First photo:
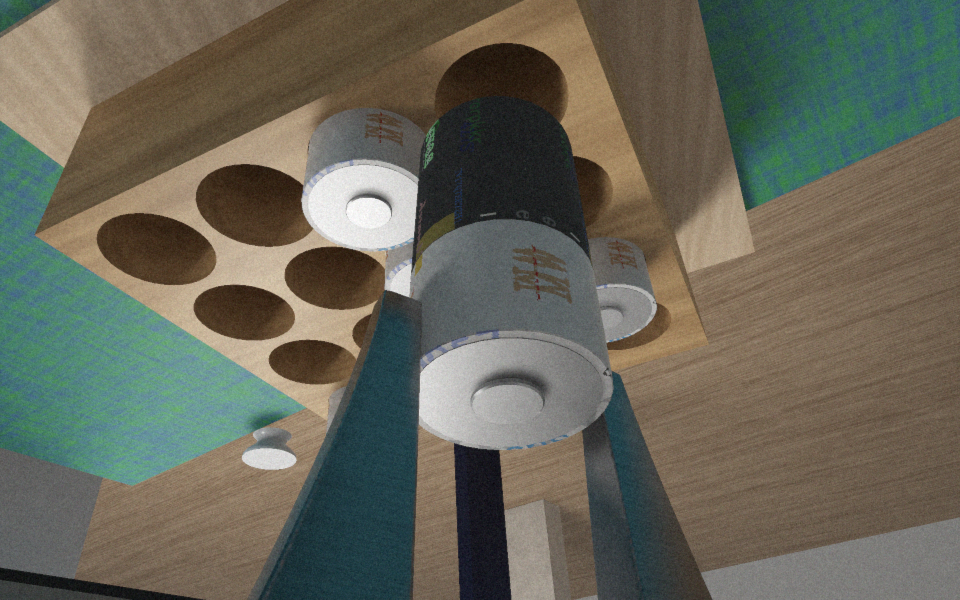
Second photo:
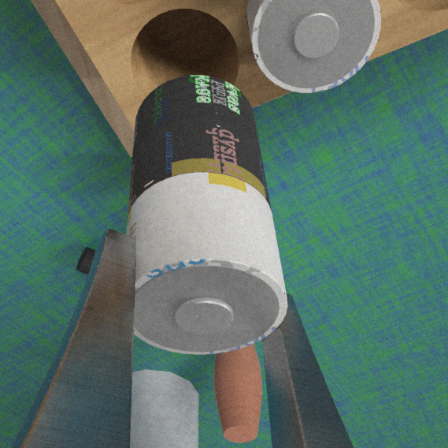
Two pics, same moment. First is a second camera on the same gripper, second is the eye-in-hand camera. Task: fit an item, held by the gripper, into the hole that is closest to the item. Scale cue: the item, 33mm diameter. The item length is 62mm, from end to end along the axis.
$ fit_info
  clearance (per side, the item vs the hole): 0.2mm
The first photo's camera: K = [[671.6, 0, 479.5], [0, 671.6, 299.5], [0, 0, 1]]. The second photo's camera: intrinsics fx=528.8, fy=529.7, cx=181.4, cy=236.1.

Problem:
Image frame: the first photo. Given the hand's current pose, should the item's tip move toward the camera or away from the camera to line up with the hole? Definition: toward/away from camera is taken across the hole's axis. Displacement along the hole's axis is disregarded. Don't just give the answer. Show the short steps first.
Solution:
The first photo: tip at (496, 163), hole at (501, 103)
The second photo: tip at (194, 128), hole at (184, 64)
Let g be the gap along the axis, d the offset away from the first photo's camera, and s the offset to the right in the first photo
s ≈ -2.9 mm
In the first photo it looks 12.2 mm out along the axis: 0.61 g + 0.79 d + 0.01 s = 12.2
In the second photo it looks 16.4 mm out along the axis: 0.4 g - 0.9 d + 0.16 s = 16.4
Solving: g = 28.1 mm, d = -6.2 mm
Final answer: Away
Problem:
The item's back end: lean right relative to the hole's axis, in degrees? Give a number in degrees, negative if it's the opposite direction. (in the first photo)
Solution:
-2
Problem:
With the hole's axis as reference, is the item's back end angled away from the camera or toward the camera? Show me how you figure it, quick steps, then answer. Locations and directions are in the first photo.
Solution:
Tip at (496, 163)
50 mm back along its center line: (504, 343)
If it were straight, that would be at (517, 360)
The difference has a component of 16.7 px toward the camera
At about 3.1 px/mm, that's 16.7 / 3.1 = 5.4 mm
Its back end leans asin(5.4 / 50) = 6° that way, so its tip points away from the camera
Final answer: Toward
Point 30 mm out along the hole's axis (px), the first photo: (512, 188)
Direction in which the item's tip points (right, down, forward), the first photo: [-0.01, -0.74, 0.67]
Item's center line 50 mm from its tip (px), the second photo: (201, 270)
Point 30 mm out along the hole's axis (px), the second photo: (181, 112)
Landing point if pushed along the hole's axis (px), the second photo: (196, 82)
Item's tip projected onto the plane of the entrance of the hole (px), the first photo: (487, 83)
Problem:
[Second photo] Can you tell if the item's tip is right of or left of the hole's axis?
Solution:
Right
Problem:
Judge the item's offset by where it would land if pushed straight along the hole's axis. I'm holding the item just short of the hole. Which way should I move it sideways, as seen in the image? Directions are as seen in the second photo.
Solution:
Left.
